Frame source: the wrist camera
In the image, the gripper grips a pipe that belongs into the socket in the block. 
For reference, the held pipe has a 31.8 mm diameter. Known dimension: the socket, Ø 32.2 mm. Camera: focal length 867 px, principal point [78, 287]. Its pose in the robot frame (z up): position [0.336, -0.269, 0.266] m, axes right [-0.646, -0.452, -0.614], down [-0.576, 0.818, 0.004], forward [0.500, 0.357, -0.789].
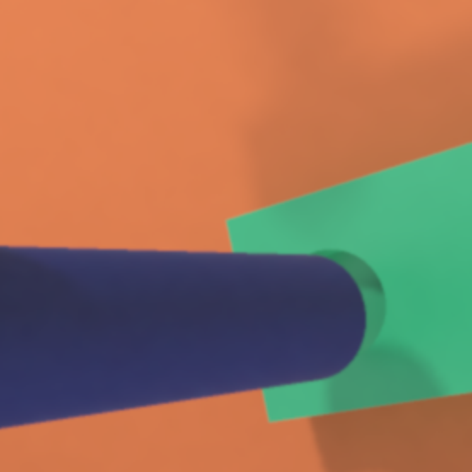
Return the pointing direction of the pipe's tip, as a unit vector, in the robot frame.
[-0.13, -0.10, -0.99]

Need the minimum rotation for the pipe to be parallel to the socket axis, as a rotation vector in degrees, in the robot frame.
[6, -7, 0]

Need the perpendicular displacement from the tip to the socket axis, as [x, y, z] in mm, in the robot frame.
[6.9, 2.1, 0.0]

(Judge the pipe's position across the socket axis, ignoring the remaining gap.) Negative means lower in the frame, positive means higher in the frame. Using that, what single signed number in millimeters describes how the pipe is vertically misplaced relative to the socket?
-2.8 mm

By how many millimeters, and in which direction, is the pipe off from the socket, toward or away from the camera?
6.7 mm toward the camera

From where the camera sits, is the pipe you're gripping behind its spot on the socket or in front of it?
In front

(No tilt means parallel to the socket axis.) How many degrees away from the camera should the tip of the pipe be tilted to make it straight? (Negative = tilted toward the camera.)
9°

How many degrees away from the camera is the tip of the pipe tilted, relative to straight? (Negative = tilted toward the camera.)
-9°

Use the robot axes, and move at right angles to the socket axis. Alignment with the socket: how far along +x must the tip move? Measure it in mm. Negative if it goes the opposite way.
6.9

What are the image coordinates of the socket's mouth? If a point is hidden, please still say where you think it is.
[329, 305]

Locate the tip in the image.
[308, 317]

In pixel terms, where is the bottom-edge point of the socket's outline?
[333, 362]

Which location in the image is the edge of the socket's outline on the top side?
[324, 249]

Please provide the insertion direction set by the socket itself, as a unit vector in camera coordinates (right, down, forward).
[0.61, 0.00, 0.79]

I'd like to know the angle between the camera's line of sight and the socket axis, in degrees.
22°

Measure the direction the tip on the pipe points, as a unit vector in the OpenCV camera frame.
[0.73, -0.01, 0.68]

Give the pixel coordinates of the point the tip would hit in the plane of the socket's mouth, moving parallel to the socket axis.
[353, 313]
